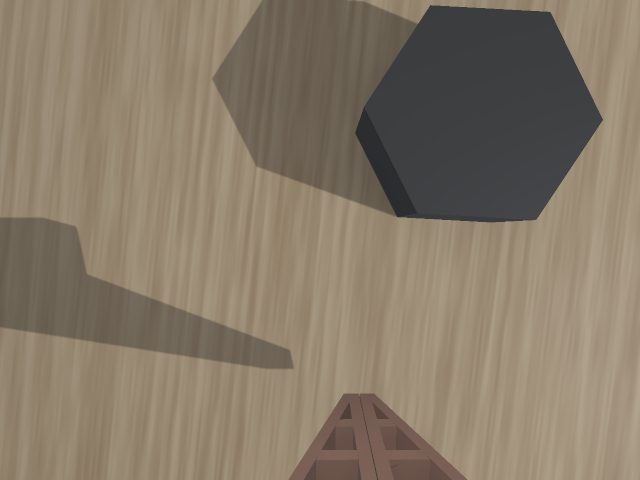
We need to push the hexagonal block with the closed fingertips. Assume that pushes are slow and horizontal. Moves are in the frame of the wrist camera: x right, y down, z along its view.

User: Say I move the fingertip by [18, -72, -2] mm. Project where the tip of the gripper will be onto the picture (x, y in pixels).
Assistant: [426, 136]

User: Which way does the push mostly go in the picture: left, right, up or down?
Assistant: up

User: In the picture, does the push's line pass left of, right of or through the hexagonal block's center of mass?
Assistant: Left of it

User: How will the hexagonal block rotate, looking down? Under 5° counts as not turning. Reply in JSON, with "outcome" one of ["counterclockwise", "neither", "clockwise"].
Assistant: {"outcome": "clockwise"}
